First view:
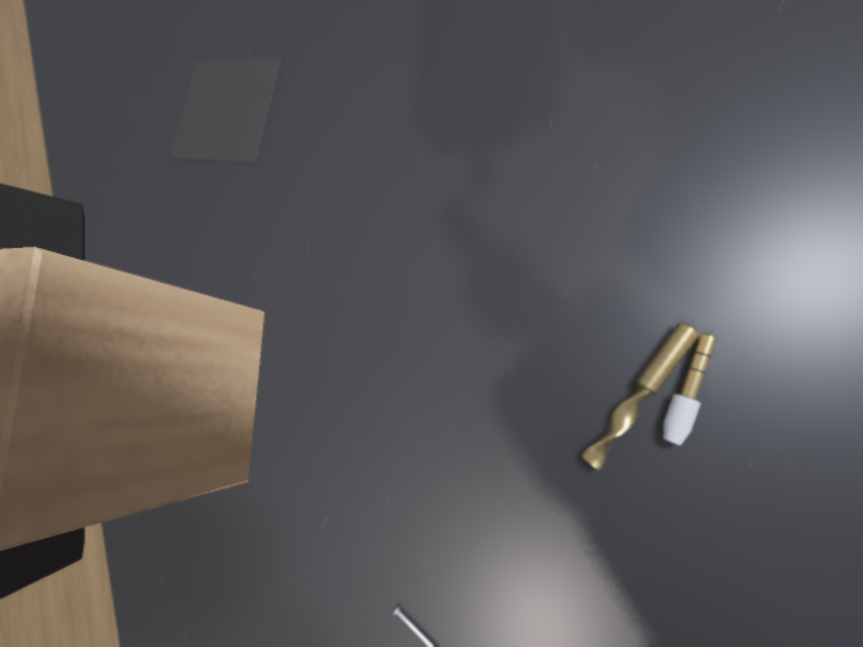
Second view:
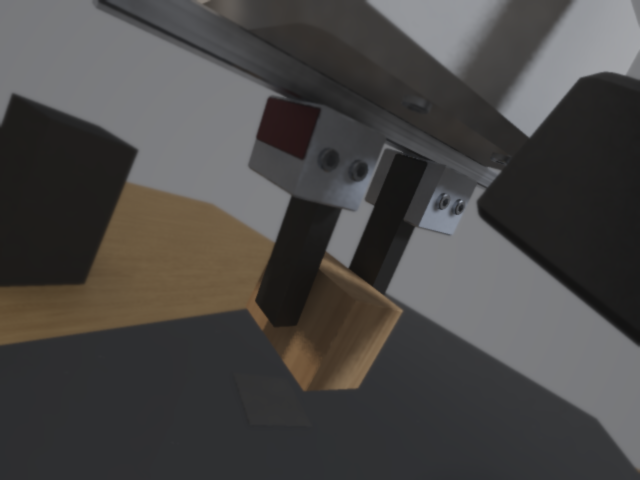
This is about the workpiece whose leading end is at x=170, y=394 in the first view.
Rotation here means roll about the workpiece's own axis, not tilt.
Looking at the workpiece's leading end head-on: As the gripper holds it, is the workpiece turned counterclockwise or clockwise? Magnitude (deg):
9 degrees clockwise
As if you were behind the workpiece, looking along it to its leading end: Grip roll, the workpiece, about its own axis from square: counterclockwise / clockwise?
counterclockwise
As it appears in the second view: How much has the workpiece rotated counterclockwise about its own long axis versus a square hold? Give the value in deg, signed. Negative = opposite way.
-9
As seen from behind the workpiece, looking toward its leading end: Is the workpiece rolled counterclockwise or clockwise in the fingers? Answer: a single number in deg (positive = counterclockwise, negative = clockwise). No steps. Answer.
9
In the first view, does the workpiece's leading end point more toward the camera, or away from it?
toward
